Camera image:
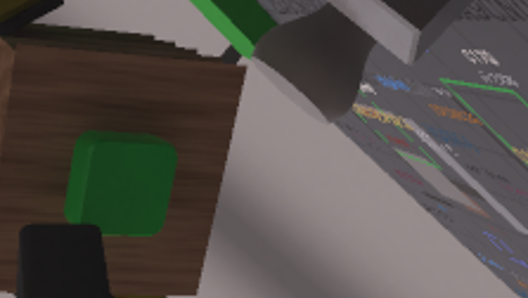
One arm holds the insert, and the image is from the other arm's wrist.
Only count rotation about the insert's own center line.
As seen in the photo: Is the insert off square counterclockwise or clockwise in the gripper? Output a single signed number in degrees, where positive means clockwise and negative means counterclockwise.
32
